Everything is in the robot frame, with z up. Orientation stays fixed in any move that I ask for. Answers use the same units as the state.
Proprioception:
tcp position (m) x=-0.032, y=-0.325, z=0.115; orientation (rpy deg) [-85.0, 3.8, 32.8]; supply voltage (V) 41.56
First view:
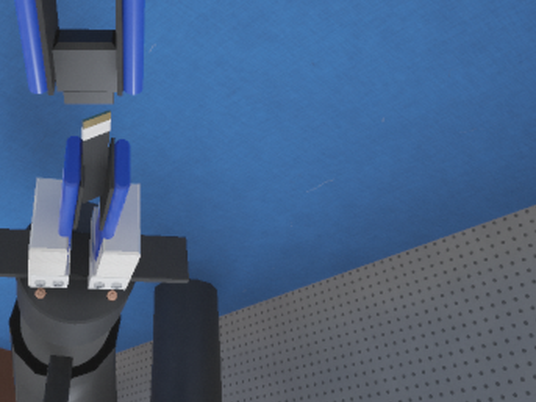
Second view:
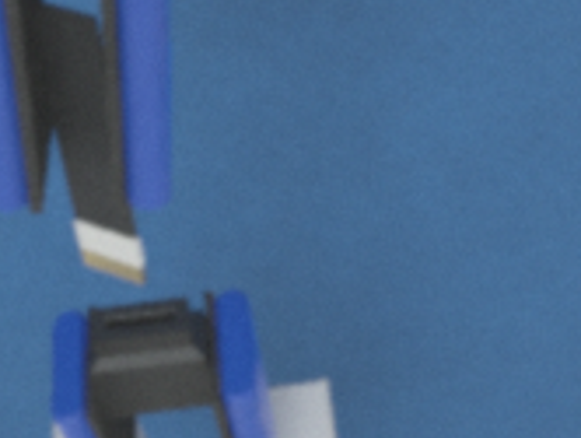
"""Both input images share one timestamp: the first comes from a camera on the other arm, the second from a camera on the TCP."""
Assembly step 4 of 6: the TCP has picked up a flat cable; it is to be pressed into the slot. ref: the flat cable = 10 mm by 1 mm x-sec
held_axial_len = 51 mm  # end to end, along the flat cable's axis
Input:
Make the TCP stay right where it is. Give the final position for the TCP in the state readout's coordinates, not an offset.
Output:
x=-0.032, y=-0.325, z=0.115
